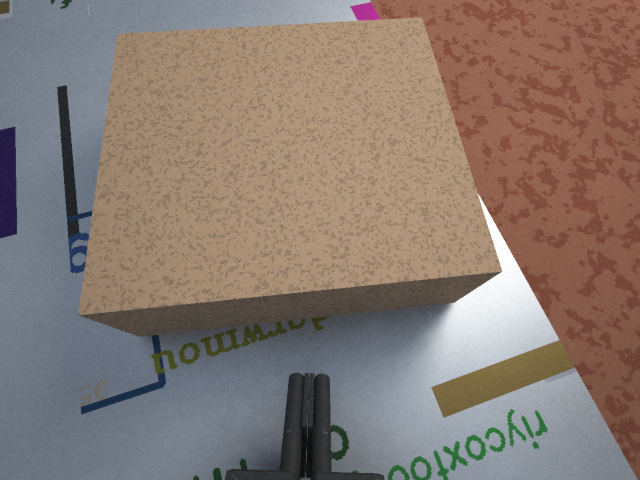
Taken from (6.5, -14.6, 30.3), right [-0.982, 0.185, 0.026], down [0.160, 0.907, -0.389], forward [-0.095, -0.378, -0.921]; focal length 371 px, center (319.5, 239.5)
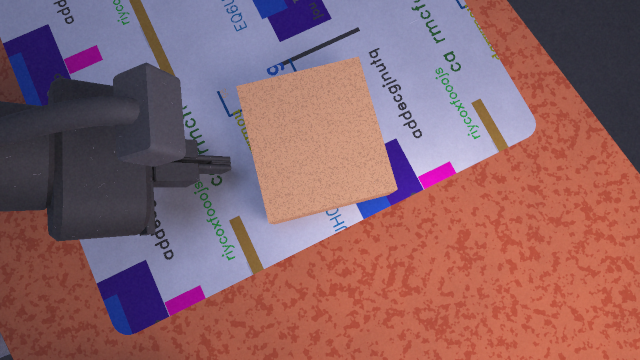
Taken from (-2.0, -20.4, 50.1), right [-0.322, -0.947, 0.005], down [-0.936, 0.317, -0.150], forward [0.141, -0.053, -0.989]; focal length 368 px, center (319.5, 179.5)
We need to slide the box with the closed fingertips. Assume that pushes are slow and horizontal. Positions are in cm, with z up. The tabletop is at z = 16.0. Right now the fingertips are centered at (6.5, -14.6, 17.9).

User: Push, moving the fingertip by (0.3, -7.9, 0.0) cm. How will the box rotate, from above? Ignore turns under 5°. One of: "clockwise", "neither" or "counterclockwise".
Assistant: clockwise

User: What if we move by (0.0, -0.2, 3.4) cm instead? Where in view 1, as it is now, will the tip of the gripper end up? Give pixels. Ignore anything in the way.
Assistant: (306, 390)

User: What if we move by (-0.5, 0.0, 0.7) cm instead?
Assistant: (324, 395)

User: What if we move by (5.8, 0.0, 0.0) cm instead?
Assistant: (112, 438)

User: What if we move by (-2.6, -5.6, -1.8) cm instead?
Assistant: (347, 241)
